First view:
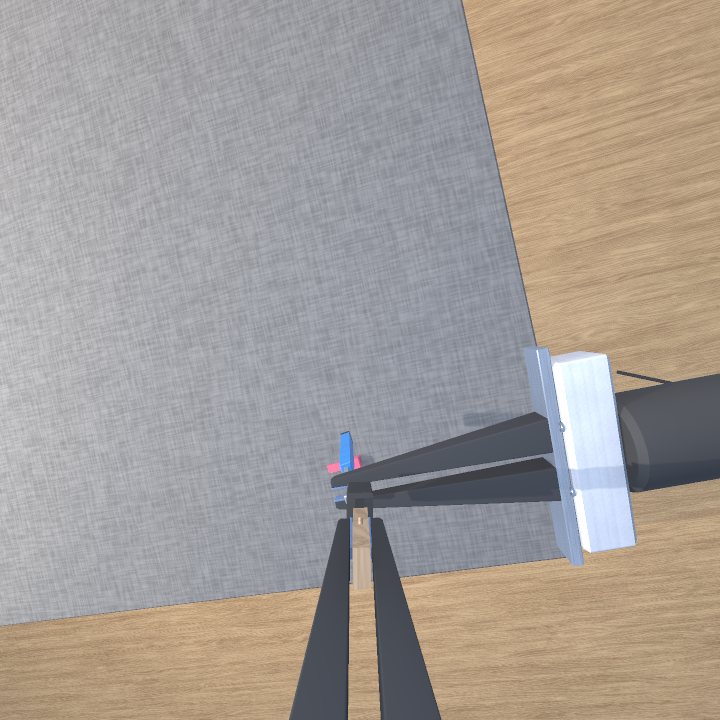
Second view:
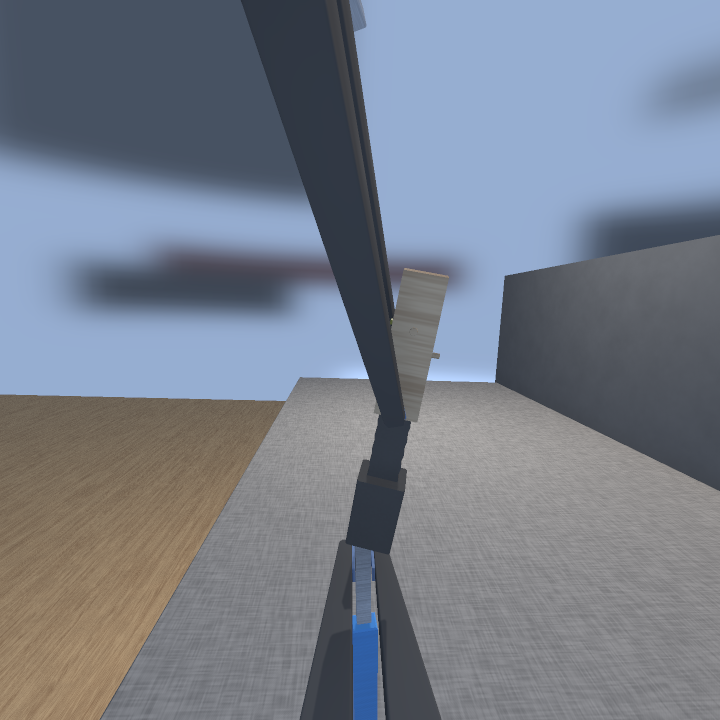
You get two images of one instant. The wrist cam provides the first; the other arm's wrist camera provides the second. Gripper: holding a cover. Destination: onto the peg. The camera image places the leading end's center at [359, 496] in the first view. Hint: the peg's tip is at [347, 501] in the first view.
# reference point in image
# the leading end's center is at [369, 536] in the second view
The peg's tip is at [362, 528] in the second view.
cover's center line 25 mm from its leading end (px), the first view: [359, 509]
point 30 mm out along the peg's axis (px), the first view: [348, 529]
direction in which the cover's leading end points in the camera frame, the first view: [-0.02, 0.10, 0.99]
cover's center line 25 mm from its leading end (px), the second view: [383, 474]
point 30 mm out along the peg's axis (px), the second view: [361, 455]
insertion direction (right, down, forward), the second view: [0.01, 0.94, 0.35]
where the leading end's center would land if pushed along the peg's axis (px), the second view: [369, 542]
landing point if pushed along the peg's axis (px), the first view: [359, 494]
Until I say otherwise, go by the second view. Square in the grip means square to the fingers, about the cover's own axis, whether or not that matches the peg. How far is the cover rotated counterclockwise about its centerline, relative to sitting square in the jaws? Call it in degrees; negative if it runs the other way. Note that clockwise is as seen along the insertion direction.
0
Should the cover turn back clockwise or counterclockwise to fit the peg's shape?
counterclockwise
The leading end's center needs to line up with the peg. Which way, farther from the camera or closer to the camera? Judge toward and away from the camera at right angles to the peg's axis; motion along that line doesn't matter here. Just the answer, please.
farther
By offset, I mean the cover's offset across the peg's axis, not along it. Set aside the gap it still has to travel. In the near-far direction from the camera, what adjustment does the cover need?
Move it farther from the camera.
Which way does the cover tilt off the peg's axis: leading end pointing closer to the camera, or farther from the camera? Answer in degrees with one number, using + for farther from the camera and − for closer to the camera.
0
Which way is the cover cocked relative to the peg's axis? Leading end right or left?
left
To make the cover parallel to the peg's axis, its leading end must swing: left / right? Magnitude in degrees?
10° right
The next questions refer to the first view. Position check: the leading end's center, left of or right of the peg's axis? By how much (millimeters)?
6 mm right
